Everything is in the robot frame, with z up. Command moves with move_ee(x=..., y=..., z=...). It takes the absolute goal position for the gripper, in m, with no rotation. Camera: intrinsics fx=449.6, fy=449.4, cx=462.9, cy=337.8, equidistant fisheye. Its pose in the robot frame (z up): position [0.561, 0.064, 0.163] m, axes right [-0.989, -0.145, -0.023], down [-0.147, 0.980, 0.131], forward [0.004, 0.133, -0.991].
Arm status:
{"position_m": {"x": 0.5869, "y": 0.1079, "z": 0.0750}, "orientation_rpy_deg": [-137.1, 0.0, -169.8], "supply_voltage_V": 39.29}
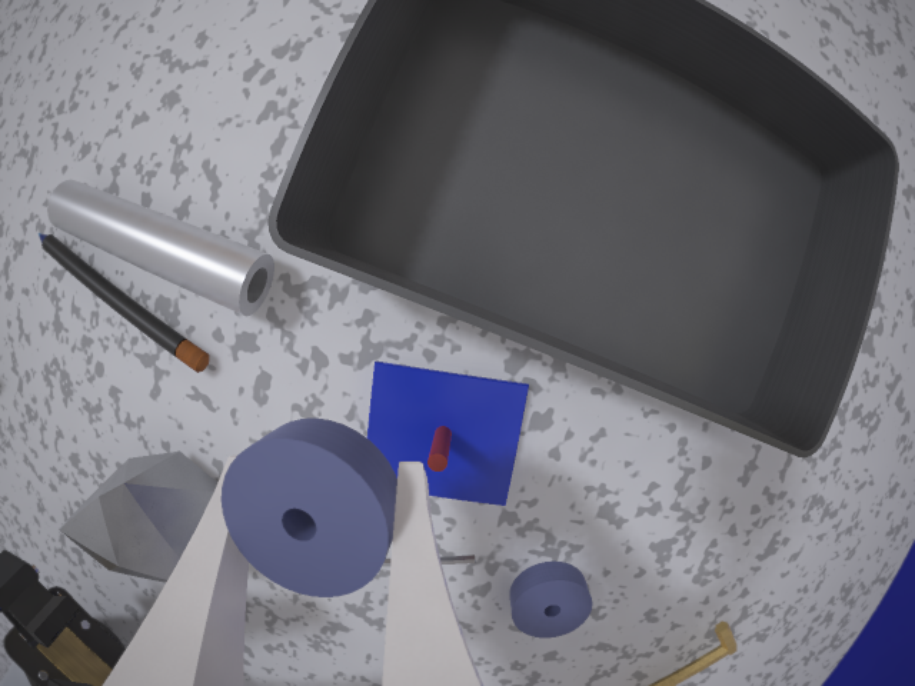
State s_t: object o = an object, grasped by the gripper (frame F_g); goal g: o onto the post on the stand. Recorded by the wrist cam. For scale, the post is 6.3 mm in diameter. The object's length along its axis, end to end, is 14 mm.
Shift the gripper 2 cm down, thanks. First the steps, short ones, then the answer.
Now at {"x": 0.5869, "y": 0.1079, "z": 0.0750}
Move by {"x": 0.0000, "y": 0.0000, "z": -0.0200}
x: 0.5869 + 0.0000 = 0.5869
y: 0.1079 + 0.0000 = 0.1079
z: 0.0750 - 0.0200 = 0.0550
So: move_ee(x=0.5869, y=0.1079, z=0.0550)

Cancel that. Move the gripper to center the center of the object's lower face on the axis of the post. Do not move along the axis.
move_ee(x=0.5645, y=0.1167, z=0.0750)
